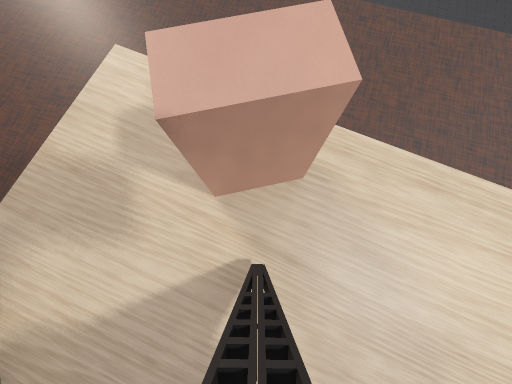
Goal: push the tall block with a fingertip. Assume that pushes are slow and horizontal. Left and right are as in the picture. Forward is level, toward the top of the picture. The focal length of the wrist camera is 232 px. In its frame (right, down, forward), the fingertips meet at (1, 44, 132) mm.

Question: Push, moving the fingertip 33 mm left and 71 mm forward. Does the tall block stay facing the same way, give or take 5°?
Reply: No
